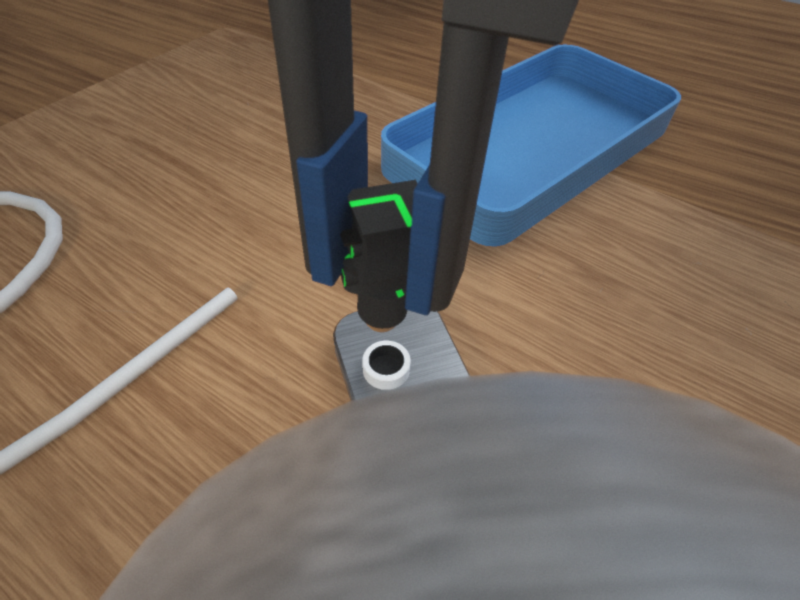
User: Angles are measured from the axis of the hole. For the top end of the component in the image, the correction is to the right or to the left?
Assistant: left
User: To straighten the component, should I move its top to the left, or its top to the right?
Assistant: Top to the left
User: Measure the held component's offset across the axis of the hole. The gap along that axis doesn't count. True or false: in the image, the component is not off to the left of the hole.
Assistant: False
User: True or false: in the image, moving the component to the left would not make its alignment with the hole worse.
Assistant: False
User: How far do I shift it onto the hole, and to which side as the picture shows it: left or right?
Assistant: 1.8 mm to the right
